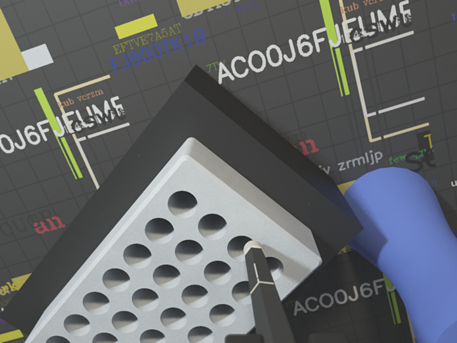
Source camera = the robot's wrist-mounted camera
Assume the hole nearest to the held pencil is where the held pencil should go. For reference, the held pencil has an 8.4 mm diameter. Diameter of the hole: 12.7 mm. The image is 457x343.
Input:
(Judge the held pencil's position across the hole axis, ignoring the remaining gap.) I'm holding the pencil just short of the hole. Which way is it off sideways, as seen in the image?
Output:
Right.
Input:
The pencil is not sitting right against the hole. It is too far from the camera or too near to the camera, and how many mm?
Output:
Too near to the camera, by 1.1 mm.
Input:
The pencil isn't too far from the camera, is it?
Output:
No, it isn't.
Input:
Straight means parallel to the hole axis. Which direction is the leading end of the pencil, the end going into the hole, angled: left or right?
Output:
left
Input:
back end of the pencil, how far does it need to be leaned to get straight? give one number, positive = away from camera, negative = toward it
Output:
+18°
